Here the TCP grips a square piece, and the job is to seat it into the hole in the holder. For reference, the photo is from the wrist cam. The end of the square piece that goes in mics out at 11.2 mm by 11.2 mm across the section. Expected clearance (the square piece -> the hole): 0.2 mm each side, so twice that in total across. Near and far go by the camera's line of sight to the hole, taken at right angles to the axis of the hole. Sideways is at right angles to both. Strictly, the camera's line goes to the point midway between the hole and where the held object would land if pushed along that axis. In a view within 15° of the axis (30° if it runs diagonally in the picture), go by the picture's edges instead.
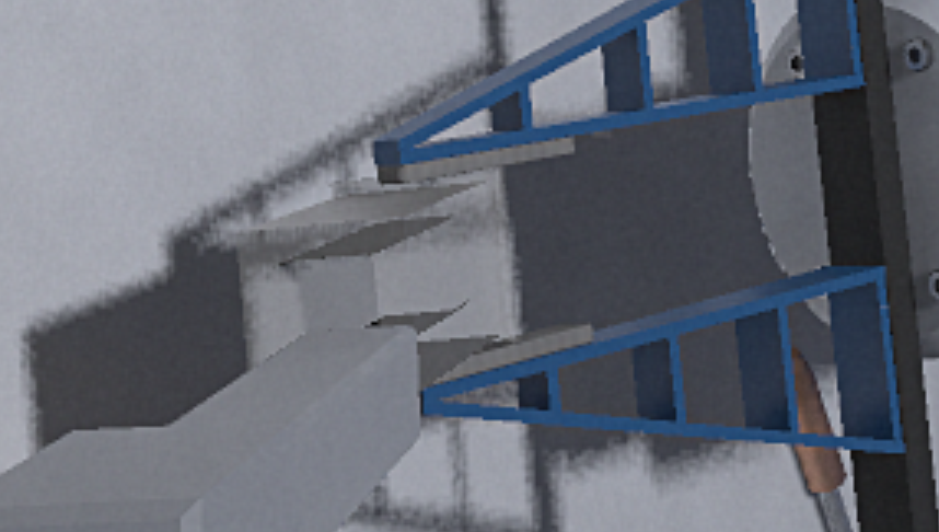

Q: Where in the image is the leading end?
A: (361, 386)
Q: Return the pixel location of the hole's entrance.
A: (326, 312)
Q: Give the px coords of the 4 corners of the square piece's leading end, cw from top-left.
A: (301, 330), (417, 324), (421, 443), (305, 448)
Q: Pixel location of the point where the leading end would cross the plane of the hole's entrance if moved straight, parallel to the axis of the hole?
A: (445, 332)
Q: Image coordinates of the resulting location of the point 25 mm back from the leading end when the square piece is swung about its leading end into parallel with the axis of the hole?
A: (266, 446)
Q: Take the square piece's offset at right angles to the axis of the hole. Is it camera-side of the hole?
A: Yes.
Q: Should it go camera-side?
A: No.
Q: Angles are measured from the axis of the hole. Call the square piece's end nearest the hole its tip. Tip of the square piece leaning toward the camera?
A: No
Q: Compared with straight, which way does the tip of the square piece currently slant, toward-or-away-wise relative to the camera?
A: Away from the camera
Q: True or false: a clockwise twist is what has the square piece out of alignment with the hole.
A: True
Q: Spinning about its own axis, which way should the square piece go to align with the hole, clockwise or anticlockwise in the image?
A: It should go anticlockwise.
